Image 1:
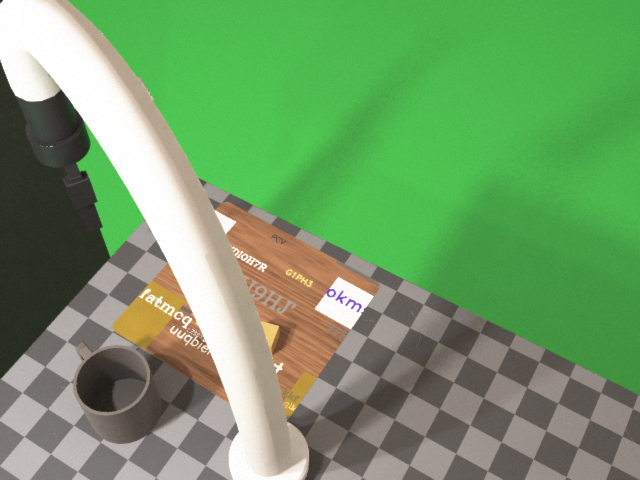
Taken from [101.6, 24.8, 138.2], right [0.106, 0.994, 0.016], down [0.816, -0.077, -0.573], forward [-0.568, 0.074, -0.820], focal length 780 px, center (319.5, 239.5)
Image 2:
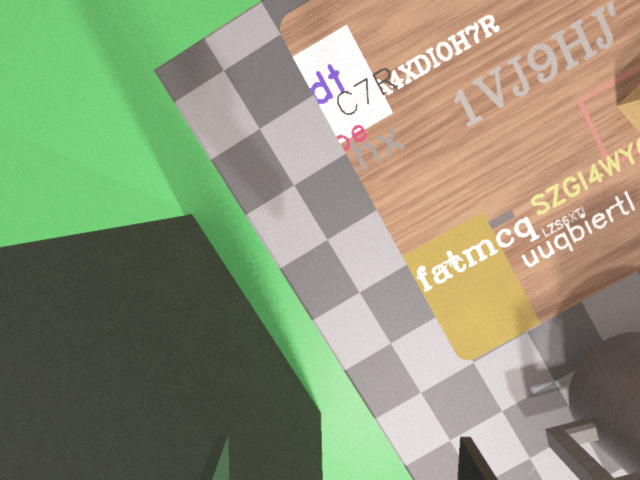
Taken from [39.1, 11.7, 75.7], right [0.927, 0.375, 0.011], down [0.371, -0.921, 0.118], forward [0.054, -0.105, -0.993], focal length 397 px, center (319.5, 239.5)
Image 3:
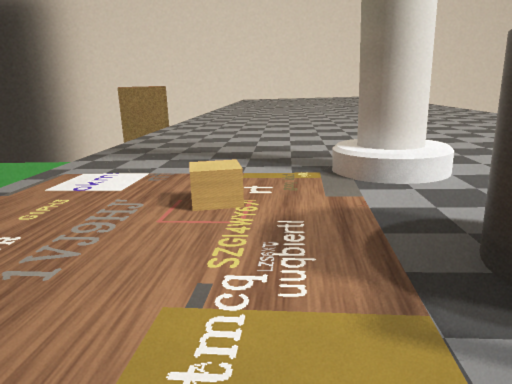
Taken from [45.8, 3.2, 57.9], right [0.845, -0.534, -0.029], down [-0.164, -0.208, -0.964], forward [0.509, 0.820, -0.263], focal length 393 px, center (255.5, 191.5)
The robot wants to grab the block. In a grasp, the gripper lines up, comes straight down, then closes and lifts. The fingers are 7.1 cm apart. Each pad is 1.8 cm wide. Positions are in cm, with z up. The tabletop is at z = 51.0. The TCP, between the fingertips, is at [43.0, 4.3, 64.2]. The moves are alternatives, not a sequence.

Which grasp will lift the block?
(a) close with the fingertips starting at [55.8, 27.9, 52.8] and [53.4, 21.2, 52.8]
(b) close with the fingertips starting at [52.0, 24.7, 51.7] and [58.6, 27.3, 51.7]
(a)

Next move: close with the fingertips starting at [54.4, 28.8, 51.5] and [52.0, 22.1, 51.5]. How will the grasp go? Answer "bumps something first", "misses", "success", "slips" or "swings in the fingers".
misses

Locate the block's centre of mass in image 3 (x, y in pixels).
[215, 183]

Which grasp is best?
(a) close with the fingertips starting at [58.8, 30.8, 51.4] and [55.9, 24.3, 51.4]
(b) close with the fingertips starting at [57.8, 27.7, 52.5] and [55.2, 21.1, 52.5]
(b)

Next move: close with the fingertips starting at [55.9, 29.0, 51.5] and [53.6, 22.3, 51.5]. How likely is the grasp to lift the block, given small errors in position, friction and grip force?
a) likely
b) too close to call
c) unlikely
b

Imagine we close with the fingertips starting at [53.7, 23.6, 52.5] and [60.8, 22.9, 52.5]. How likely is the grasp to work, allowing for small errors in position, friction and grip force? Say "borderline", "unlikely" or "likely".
likely
